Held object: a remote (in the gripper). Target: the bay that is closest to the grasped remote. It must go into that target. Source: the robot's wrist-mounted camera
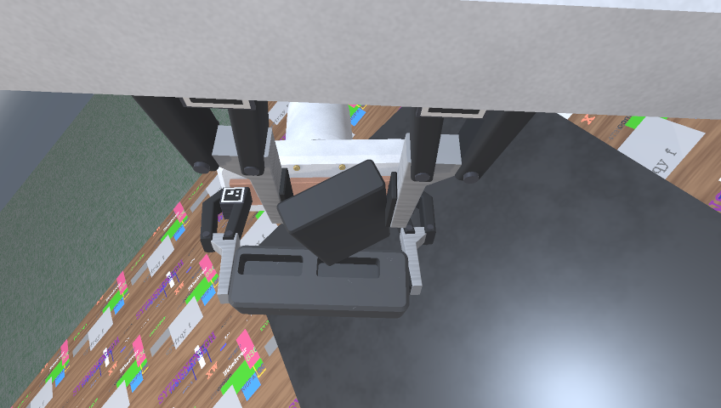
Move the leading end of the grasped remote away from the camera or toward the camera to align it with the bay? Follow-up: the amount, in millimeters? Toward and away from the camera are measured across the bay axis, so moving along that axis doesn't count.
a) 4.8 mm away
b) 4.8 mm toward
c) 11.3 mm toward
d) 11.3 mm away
b
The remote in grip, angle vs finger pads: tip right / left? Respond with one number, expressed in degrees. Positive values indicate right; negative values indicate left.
7
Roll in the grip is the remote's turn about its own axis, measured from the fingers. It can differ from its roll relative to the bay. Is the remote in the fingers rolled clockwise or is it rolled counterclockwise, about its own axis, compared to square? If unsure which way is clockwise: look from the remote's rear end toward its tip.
counterclockwise
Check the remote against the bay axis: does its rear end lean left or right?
left
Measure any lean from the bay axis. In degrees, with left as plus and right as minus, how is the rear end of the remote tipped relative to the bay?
+7°
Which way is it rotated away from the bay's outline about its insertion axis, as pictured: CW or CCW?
CCW
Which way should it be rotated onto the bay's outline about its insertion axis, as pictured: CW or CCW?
CW
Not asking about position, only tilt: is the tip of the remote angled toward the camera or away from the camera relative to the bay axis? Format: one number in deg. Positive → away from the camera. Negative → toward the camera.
9
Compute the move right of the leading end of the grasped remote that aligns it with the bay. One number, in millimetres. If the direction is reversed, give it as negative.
-2.7
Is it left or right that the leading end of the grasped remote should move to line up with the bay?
left
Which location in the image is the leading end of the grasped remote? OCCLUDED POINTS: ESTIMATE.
(354, 241)
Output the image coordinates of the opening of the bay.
(348, 267)
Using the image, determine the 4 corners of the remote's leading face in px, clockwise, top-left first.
(320, 247), (380, 218), (389, 235), (329, 265)
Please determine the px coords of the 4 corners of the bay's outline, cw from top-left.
(317, 256), (379, 258), (379, 278), (316, 276)
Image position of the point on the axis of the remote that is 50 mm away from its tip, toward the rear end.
(343, 219)
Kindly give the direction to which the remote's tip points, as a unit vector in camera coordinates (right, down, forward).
[0.09, 0.28, 0.96]
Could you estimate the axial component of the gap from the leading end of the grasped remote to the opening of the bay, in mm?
33.7 mm
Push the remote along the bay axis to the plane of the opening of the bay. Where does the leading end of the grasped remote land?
(353, 260)
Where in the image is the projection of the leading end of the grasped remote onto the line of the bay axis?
(349, 249)
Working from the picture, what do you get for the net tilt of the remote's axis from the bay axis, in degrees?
12°
